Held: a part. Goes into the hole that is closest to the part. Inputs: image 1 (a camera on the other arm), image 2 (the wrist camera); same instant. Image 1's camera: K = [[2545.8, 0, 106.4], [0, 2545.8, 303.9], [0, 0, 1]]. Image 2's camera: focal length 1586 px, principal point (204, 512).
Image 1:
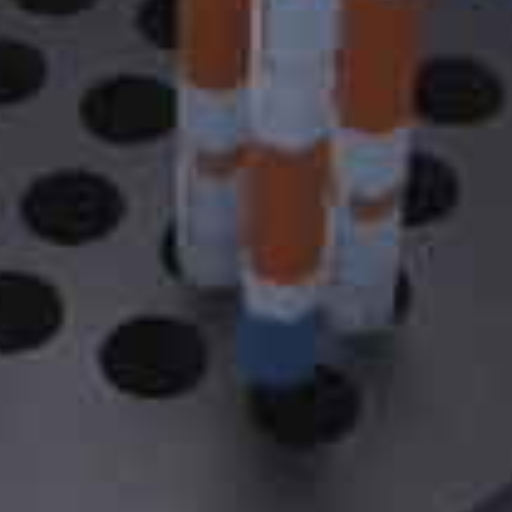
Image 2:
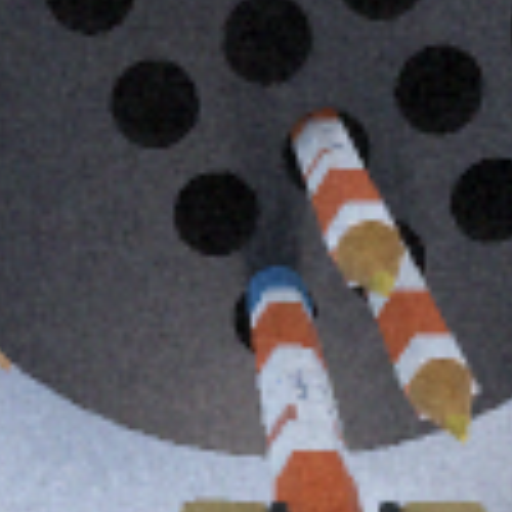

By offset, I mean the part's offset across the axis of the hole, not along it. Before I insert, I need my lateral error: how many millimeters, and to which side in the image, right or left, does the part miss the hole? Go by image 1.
3.2 mm, left
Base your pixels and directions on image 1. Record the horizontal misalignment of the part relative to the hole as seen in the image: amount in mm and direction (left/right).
3.2 mm left
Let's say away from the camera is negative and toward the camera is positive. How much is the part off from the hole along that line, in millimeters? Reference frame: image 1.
-3.5 mm
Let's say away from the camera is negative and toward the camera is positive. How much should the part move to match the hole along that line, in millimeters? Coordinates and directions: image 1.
+3.5 mm
